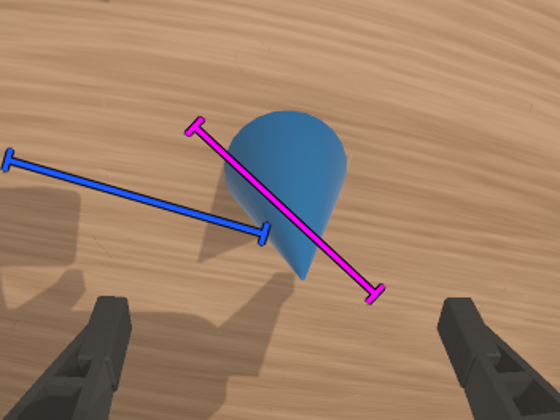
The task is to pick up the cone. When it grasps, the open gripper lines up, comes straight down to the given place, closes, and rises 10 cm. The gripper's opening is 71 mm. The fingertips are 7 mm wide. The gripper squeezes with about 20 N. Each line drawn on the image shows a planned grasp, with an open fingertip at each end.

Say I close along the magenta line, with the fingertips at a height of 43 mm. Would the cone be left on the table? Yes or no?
No
